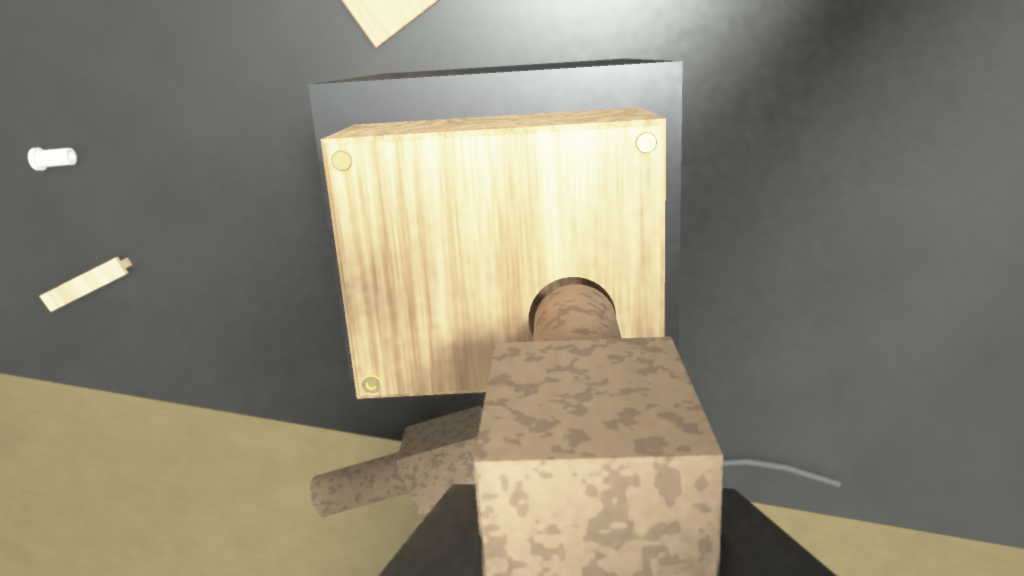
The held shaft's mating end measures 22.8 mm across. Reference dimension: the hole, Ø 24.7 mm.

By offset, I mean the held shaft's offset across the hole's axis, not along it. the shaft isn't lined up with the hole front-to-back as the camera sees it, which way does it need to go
forward, toward the camera
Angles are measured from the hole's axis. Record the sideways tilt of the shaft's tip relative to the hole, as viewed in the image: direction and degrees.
Right, 2°
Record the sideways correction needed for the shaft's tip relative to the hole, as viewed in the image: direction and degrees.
Left, 2°
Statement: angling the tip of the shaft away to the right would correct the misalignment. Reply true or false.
false
